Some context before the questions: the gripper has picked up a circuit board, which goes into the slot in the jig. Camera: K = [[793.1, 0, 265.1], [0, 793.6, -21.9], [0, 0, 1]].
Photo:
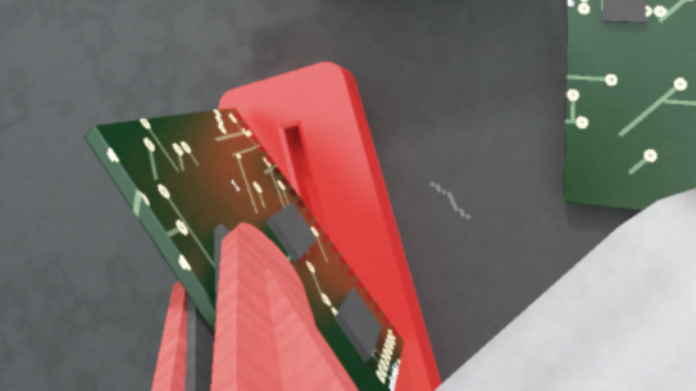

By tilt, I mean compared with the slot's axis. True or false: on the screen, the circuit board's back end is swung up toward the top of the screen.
False
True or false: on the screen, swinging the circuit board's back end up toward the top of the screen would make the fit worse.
False
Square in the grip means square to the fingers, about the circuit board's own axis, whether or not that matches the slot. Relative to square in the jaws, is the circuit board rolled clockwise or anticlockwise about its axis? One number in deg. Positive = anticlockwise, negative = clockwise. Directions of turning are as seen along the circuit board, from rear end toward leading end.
-5
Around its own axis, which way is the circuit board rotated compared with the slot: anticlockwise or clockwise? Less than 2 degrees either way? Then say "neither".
anticlockwise
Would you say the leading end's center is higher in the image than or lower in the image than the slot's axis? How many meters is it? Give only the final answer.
higher, 0.006 m
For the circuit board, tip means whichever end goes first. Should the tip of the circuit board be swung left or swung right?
It should be swung right.
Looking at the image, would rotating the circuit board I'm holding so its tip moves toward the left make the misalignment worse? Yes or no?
Yes
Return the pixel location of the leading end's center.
(312, 221)
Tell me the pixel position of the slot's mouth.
(324, 264)
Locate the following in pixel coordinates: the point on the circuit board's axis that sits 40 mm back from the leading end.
(241, 290)
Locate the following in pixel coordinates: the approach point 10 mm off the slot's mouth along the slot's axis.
(308, 274)
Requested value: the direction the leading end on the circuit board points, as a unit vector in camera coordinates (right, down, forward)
[0.24, 0.12, 0.96]
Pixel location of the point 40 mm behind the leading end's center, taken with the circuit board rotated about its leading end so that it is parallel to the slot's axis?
(219, 254)
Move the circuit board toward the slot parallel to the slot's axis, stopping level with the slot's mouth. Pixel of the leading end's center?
(316, 220)
